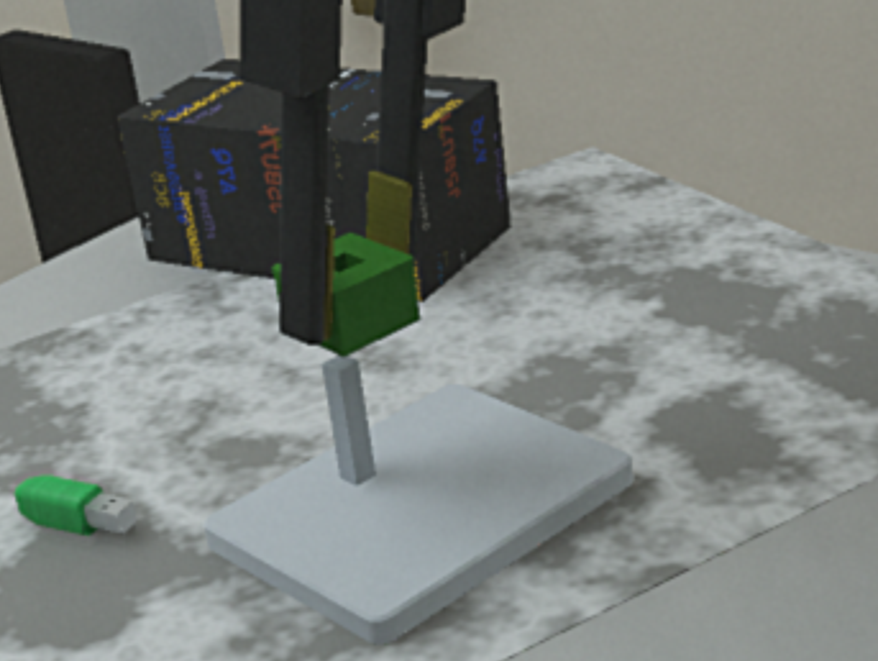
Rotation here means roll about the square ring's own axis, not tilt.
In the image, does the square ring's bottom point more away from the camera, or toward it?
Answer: away
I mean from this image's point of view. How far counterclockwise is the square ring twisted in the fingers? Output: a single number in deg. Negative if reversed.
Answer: -15
